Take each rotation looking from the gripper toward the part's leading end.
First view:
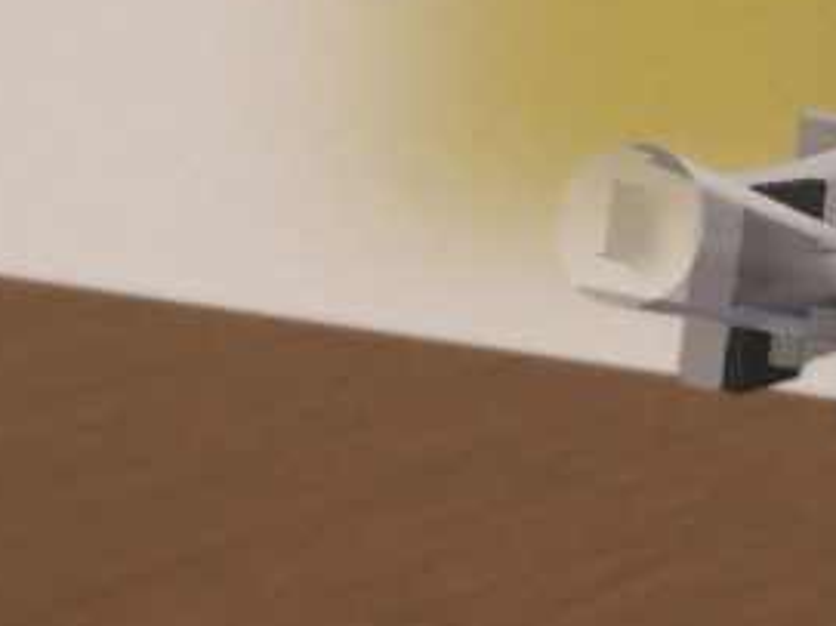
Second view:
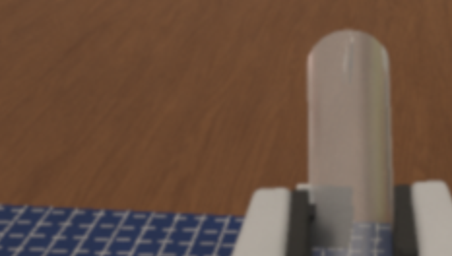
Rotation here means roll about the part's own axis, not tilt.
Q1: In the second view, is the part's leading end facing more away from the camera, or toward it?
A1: away

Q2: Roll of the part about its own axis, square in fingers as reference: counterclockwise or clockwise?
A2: clockwise
